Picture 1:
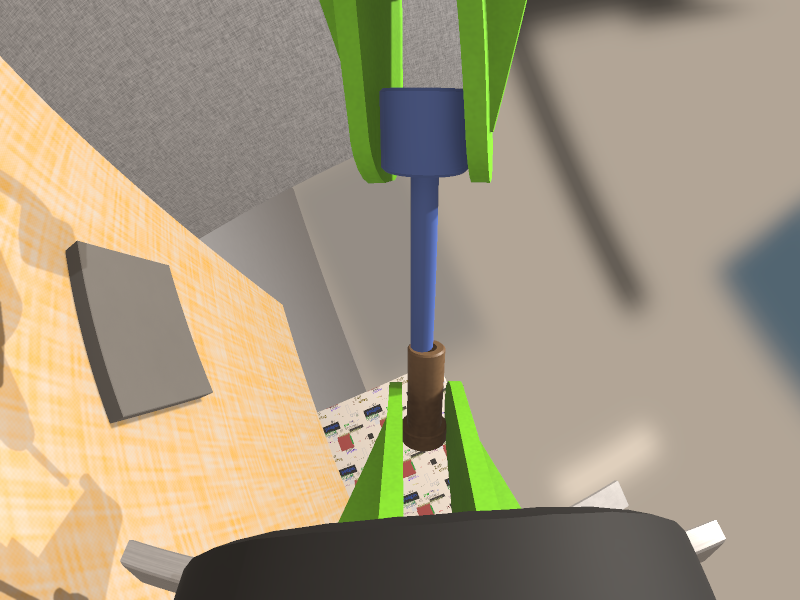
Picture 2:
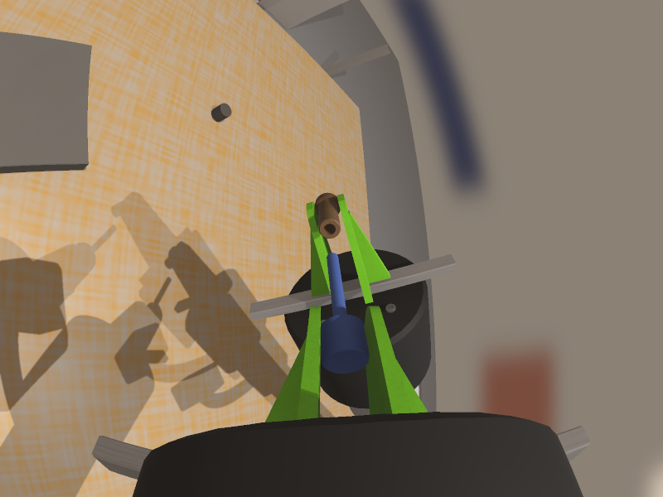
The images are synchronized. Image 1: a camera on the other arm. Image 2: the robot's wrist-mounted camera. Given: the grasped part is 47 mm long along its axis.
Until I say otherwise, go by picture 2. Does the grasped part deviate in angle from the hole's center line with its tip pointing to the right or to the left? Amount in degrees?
2° left

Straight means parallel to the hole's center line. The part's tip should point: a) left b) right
b

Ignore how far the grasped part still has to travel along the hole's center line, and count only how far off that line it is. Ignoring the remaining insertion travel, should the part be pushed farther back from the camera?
No.

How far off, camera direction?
9.4 mm too far from the camera.

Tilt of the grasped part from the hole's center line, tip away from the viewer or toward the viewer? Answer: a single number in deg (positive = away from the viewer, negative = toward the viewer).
-9

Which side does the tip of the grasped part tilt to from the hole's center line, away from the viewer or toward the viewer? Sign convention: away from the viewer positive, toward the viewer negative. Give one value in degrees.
-9
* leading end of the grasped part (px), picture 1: (421, 345)
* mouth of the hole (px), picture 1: (426, 346)
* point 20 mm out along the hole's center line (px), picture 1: (428, 260)
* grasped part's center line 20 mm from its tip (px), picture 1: (423, 251)
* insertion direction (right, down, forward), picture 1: [0.01, 0.94, 0.34]
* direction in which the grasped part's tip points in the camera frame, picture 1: [0.01, 0.87, 0.49]
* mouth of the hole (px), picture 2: (329, 229)
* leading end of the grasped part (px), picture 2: (332, 257)
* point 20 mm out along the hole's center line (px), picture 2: (332, 255)
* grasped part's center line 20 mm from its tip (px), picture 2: (337, 294)
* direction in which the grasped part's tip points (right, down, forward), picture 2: [-0.08, -0.59, 0.80]
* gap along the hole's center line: 5.4 mm
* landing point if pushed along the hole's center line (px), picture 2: (331, 250)
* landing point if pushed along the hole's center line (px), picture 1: (421, 368)

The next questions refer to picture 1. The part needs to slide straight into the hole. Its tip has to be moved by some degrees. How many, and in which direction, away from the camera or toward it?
9 degrees, toward the camera.
